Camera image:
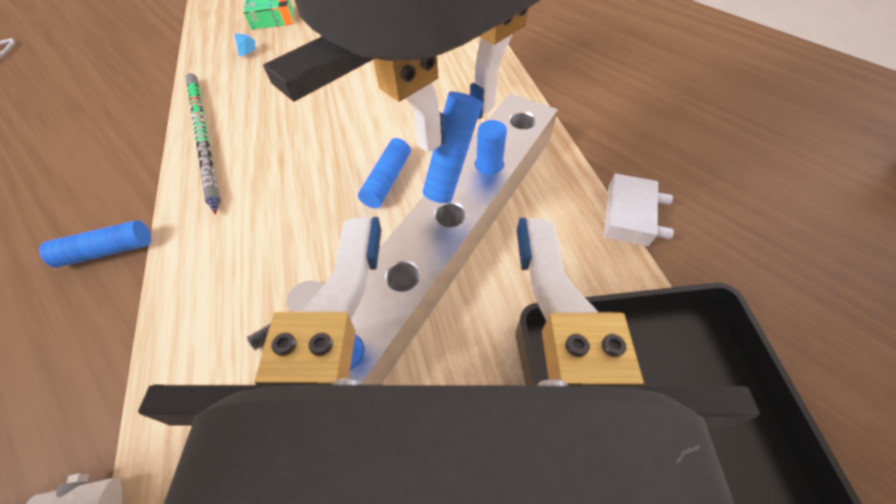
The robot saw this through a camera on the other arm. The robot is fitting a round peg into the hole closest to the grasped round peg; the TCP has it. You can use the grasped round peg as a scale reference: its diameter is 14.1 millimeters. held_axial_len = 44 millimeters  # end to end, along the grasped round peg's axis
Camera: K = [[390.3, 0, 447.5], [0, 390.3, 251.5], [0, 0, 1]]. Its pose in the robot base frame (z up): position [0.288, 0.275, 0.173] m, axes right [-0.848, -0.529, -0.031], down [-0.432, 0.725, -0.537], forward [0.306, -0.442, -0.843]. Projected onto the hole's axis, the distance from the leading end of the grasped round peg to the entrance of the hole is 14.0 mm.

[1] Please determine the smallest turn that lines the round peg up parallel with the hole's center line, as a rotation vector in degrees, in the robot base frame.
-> [-27, 4, 0]
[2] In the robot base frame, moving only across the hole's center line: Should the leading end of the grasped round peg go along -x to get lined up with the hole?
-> Yes
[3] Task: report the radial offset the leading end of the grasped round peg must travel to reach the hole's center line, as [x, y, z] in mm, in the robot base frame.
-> [-4.7, -2.6, 0.0]
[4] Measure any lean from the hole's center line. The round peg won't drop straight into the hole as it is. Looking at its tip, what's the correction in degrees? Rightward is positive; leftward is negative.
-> +18°
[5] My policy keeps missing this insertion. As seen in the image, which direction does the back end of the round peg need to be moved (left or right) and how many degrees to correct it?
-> Left, 18 degrees
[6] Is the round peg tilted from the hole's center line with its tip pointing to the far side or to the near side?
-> Near side
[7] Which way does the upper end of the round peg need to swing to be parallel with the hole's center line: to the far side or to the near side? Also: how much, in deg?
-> 21° to the near side
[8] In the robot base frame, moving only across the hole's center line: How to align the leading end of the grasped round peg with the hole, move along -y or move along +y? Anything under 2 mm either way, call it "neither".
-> -y
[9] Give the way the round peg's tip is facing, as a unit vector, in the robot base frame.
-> [0.06, 0.46, -0.89]
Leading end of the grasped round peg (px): (437, 195)
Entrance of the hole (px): (450, 214)
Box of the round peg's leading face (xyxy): [422, 187, 452, 203]
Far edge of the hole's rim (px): (449, 202)
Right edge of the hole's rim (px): (465, 213)
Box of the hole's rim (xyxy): [435, 202, 465, 226]
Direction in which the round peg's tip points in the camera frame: [-0.27, 0.78, 0.56]
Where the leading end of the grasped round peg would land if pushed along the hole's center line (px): (438, 214)
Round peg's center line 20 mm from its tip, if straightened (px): (434, 162)
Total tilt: 28°
